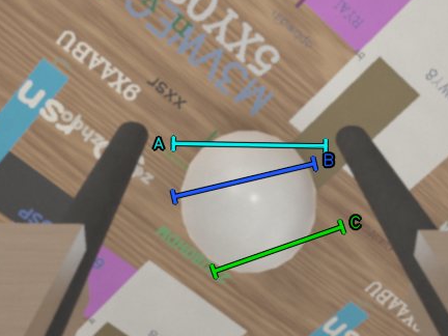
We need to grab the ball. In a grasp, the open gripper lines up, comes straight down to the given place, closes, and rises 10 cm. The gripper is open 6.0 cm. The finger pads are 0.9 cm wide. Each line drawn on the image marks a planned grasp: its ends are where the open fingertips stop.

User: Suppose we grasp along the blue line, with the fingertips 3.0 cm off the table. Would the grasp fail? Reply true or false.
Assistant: false
